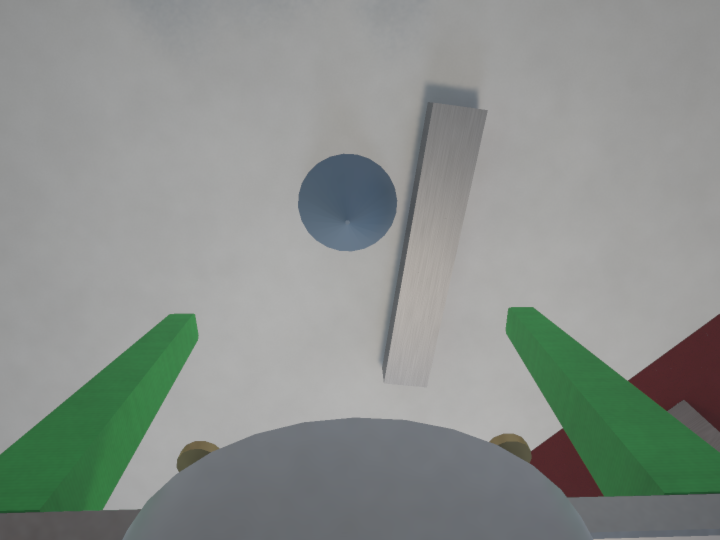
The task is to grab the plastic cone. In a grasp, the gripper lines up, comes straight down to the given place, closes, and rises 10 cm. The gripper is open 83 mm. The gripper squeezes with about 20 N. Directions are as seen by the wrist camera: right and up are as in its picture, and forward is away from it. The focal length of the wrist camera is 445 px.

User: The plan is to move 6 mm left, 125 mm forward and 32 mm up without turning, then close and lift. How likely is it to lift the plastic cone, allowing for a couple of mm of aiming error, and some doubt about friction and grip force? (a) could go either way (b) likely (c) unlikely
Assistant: c
